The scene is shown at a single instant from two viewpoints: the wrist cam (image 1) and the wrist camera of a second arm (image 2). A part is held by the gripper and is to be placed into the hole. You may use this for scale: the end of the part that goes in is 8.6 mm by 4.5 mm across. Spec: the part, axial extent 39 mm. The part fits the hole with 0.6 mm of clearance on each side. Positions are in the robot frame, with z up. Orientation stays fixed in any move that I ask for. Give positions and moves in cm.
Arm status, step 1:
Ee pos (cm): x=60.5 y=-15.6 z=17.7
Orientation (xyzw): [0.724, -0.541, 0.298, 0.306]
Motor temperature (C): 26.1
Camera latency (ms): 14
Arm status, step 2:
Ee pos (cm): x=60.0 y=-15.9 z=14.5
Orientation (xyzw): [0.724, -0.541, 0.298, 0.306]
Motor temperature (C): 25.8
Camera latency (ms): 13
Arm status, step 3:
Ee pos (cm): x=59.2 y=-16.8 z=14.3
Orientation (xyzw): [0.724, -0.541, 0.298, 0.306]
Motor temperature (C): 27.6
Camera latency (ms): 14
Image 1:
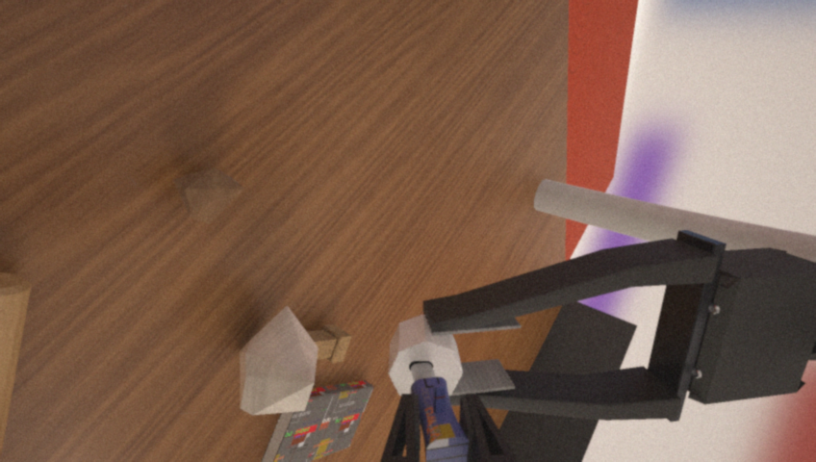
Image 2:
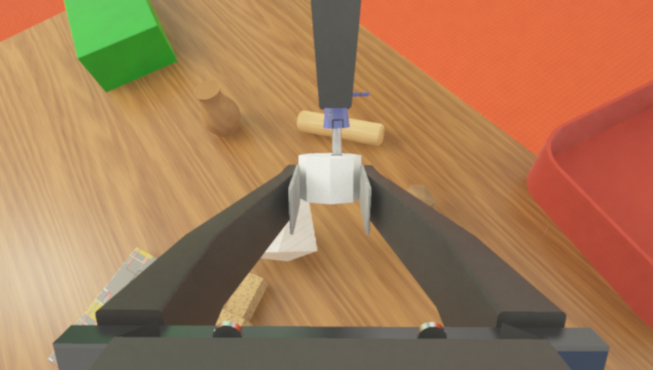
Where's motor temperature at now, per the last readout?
27.6 C
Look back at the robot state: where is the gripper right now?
x=59.2 y=-16.8 z=14.3
